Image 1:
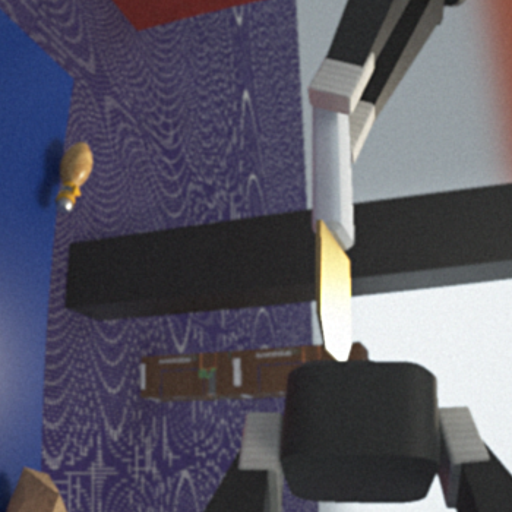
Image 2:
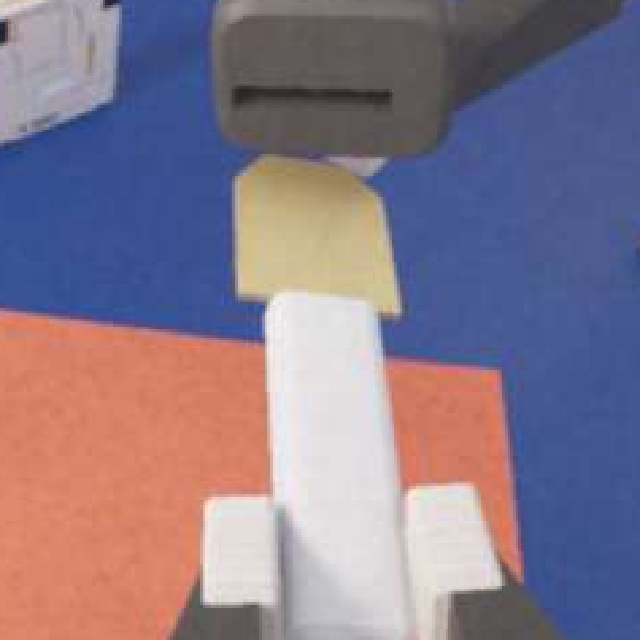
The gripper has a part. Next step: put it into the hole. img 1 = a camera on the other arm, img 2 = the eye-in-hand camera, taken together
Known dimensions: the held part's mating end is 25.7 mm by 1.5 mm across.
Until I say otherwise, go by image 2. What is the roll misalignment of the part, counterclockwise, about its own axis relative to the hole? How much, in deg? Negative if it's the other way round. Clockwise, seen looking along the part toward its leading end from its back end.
-15

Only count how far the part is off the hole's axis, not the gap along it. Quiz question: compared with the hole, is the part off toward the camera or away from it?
Away from it

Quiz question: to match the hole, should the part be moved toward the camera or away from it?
Toward it

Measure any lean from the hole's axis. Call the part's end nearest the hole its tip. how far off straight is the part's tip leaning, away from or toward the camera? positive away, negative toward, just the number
-2°

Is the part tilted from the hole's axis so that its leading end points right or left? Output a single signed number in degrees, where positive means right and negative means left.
-8

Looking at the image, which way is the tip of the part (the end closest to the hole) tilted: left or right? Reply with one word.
left

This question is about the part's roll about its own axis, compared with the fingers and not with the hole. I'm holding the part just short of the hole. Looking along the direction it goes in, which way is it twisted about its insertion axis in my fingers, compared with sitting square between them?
Clockwise

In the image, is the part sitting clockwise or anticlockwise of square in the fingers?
clockwise
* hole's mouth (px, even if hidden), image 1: [351, 400]
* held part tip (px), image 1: [334, 357]
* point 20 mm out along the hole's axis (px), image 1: [354, 331]
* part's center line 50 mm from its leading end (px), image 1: [332, 196]
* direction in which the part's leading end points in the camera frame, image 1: [-0.03, 0.88, -0.48]
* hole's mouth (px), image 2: [311, 99]
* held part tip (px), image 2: [305, 162]
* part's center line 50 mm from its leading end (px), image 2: [327, 383]
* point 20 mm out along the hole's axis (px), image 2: [304, 166]
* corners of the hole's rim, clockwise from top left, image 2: [231, 86], [391, 91], [391, 113], [232, 108]
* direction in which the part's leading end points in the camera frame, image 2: [0.02, -0.64, 0.77]
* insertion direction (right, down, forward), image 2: [0.16, -0.61, 0.78]
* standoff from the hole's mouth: 12.3 mm
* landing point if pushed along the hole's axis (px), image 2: [310, 121]
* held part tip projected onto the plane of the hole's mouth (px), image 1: [332, 400]
